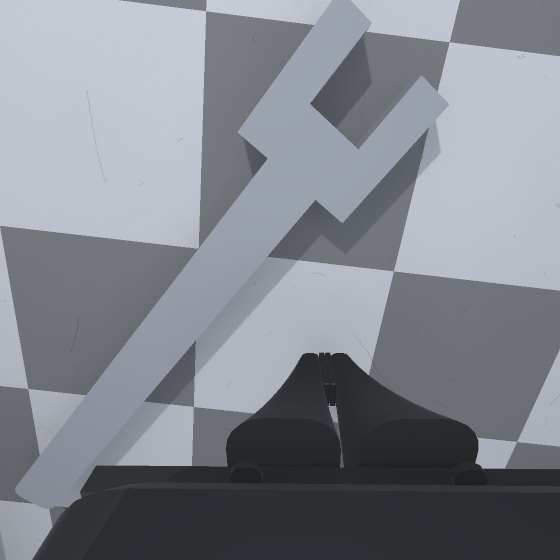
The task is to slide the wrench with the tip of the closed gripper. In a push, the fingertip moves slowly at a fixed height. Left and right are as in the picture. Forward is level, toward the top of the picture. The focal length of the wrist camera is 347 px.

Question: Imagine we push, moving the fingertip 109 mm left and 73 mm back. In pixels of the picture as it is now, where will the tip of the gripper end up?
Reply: [26, 521]

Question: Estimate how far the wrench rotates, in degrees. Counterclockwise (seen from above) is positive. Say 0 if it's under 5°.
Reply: 0
